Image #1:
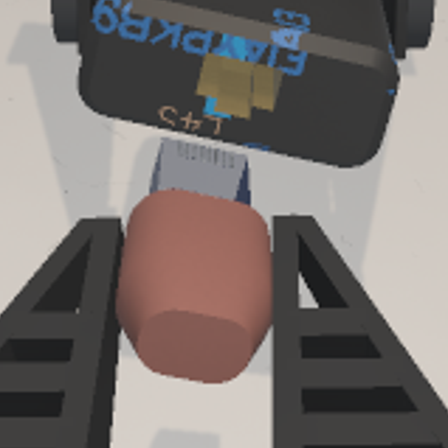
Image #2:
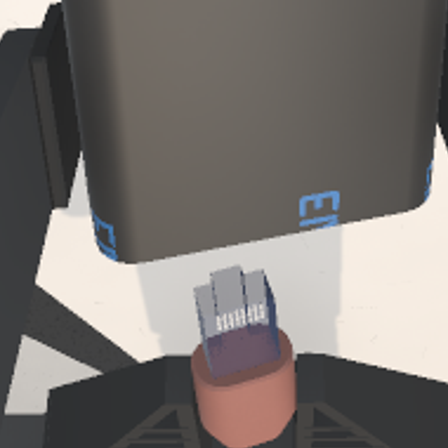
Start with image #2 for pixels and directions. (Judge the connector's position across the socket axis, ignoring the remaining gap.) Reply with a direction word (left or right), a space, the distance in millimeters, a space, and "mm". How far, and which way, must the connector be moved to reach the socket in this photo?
right 5 mm
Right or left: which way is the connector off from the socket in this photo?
It's off to the left.
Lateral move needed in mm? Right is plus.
5 mm
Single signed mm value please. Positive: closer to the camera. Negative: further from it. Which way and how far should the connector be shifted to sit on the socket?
2
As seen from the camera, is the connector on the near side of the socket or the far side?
far
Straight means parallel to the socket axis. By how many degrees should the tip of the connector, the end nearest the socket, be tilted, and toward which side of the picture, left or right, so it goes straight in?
3.6° to the right
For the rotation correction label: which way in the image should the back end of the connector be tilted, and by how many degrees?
Left, 3.6°
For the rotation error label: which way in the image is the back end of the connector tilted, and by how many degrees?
Right, 3.6°
